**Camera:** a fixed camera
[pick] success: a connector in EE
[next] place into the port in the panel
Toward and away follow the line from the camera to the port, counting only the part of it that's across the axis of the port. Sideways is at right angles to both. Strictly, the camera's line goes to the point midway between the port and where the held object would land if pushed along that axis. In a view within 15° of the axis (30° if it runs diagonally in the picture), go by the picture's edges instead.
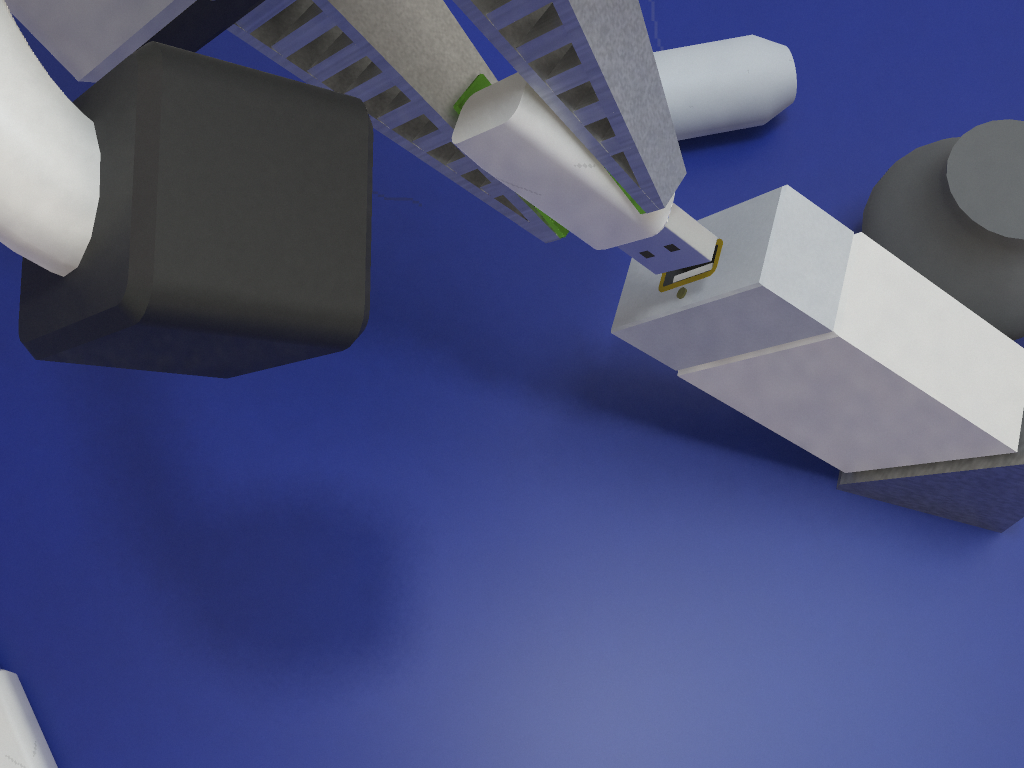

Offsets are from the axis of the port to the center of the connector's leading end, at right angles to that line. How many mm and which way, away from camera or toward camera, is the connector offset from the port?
8.7 mm toward the camera.

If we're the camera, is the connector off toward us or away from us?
toward us

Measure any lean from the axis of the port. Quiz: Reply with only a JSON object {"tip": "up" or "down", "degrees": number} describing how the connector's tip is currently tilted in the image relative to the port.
{"tip": "down", "degrees": 3}

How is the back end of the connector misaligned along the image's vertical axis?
Tilted up

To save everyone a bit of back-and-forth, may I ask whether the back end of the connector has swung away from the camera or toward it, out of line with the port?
Toward

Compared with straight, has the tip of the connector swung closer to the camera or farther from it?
farther
